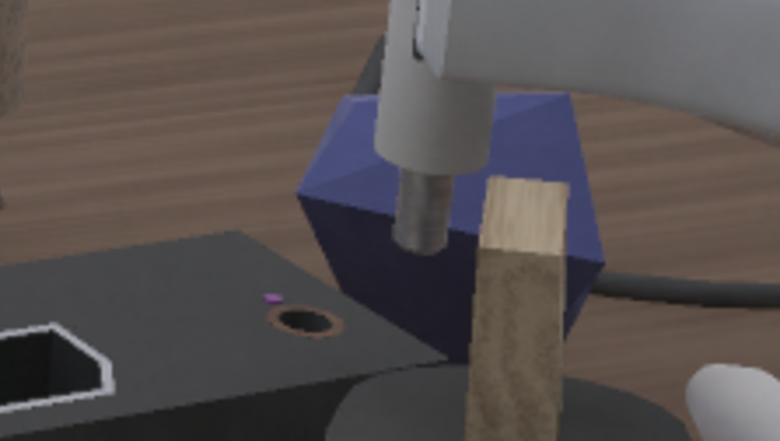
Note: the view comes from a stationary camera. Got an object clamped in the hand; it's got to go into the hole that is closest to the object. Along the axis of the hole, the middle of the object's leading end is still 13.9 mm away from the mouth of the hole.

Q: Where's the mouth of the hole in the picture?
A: (305, 321)

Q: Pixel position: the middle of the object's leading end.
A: (418, 246)

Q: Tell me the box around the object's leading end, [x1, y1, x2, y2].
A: [400, 238, 437, 254]

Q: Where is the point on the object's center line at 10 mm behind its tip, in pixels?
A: (429, 160)

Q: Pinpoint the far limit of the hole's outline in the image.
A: (306, 311)

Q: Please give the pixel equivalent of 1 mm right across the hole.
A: 9.5

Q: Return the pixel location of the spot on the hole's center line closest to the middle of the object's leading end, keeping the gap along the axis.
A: (318, 201)

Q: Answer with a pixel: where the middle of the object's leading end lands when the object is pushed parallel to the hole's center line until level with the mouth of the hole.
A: (404, 368)

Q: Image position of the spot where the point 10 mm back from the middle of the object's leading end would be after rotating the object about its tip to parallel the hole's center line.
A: (429, 157)

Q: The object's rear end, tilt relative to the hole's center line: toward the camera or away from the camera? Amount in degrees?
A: 4° toward

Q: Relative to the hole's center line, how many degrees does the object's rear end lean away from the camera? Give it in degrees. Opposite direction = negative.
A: -4

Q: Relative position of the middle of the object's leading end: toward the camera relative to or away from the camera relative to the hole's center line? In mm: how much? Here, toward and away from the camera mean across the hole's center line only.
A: 8.7 mm toward

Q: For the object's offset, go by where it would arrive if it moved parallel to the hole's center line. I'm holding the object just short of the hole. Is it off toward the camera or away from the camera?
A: It's off toward the camera.
